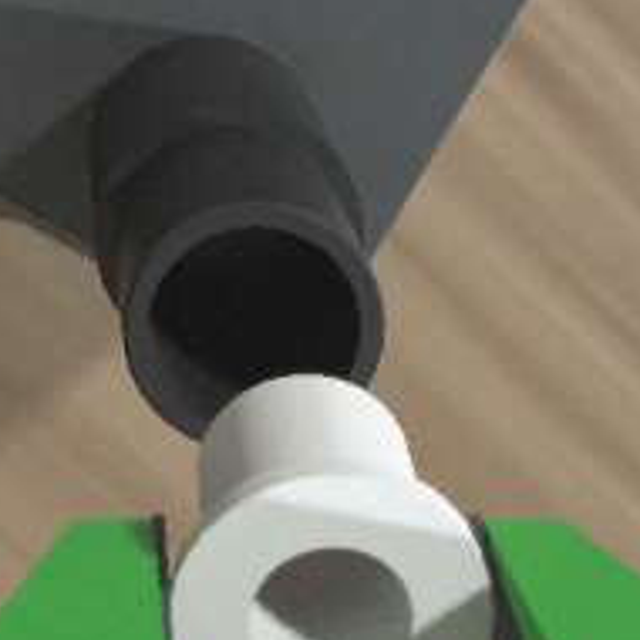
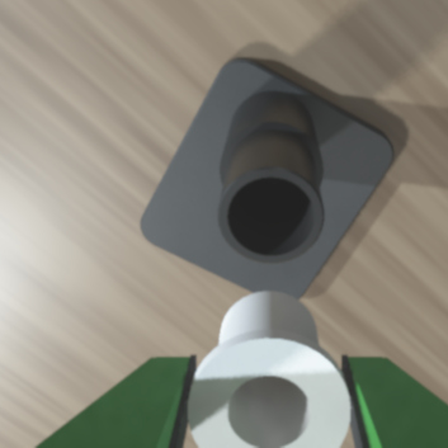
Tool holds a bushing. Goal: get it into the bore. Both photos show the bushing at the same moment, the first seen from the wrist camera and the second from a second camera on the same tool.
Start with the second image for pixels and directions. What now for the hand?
Tilt the bushing's back end 7.3° away from the viewer, pivoting on its leading end. Shift the bushing 2 mm toward the viewer. Then slide it straight in.
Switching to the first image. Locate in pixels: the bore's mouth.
(254, 329)
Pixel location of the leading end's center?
(302, 470)
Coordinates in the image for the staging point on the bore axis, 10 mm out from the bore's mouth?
(265, 372)
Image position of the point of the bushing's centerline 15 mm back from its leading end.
(327, 599)
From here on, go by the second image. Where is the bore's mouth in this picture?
(270, 217)
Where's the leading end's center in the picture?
(269, 335)
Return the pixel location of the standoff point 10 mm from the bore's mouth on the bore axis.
(270, 240)
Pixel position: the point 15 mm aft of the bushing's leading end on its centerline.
(269, 401)
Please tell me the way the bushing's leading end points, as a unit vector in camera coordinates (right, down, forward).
[0.00, -0.20, 0.98]
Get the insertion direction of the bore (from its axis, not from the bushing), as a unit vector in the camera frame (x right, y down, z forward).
[0.01, -0.32, 0.95]
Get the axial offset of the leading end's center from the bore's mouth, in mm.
35 mm
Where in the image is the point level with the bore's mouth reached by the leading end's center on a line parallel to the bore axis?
(270, 227)
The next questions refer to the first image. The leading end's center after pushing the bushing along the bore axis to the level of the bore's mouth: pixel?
(255, 302)
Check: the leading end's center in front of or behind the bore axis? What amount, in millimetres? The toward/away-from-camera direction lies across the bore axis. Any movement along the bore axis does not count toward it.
in front, 2 mm
